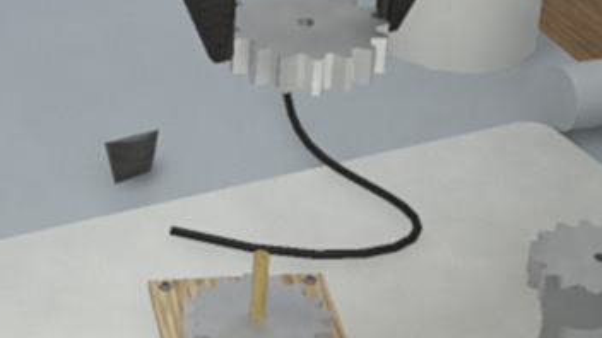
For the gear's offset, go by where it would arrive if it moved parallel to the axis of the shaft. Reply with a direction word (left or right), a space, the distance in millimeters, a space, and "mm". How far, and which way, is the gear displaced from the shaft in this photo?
right 8.7 mm
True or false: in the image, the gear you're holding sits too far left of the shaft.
False
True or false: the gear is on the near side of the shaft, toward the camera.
True
